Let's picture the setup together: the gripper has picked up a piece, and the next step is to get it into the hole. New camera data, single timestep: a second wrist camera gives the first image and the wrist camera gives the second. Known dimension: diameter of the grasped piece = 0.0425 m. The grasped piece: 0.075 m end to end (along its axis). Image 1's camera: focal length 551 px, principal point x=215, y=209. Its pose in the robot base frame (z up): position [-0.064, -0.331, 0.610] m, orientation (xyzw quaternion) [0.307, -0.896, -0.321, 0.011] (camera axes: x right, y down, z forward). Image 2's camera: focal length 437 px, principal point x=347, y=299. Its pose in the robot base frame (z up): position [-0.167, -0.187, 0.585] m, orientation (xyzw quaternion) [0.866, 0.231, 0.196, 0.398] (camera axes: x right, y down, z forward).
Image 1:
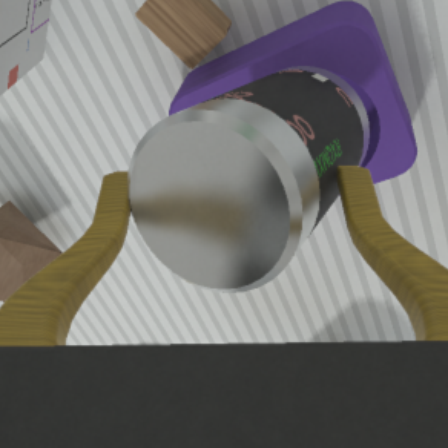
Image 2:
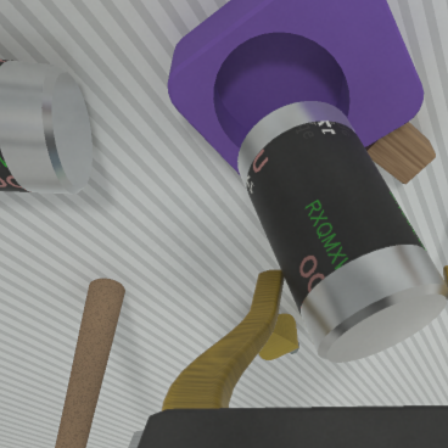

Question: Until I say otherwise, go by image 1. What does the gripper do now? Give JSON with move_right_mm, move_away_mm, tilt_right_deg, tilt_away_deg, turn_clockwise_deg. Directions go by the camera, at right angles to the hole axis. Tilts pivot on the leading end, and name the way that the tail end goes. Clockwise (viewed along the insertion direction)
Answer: {"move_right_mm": 1.8, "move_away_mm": 8.5, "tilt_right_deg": 15, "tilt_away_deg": 13, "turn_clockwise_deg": 0}
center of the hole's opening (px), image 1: x=310, y=133
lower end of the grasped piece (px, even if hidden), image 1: x=305, y=131
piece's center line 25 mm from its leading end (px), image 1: x=280, y=150
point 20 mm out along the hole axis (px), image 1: x=307, y=162
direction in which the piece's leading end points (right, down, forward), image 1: [0.42, -0.34, 0.84]
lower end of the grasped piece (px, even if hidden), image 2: x=294, y=149
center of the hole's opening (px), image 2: x=283, y=105
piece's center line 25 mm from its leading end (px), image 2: x=321, y=202
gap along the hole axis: 1.45 cm
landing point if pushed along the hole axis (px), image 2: x=291, y=127
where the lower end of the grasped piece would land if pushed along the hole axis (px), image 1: x=307, y=111
